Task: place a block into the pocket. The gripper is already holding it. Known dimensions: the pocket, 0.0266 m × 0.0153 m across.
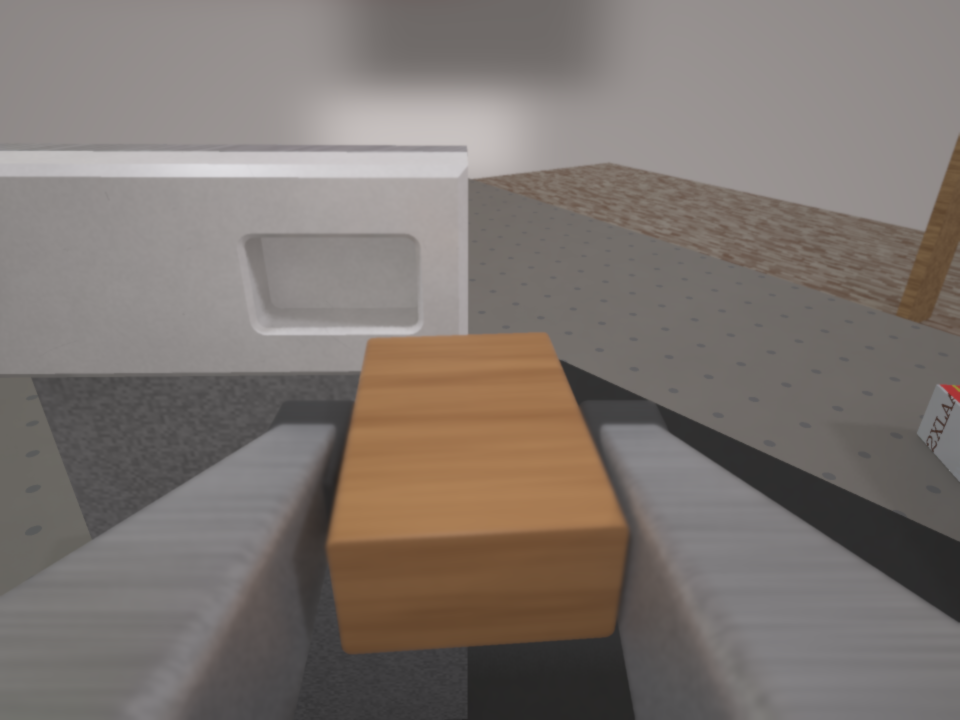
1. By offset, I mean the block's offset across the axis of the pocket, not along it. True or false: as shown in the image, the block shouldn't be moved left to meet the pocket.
False
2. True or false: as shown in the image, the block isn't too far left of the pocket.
True
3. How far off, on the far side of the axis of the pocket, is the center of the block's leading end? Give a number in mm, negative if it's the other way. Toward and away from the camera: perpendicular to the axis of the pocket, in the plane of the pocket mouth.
2
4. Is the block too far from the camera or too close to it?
Too far from the camera, by 2 mm.
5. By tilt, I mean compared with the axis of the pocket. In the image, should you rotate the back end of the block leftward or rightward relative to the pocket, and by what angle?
Leftward, 2°
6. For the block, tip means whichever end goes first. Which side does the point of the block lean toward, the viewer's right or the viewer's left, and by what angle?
The viewer's left, 2°
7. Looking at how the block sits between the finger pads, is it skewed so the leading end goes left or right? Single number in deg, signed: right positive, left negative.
-4
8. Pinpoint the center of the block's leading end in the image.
[459, 378]
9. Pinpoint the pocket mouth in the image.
[333, 286]
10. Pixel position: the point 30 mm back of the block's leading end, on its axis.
[474, 526]
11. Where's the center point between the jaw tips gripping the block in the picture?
[469, 425]
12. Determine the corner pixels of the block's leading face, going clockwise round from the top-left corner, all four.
[366, 337], [549, 331], [544, 416], [374, 423]
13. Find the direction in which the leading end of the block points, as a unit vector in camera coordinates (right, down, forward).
[-0.08, -0.46, 0.88]
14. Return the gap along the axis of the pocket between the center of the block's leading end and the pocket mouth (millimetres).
17 mm
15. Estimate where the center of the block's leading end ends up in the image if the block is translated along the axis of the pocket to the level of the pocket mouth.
[458, 328]
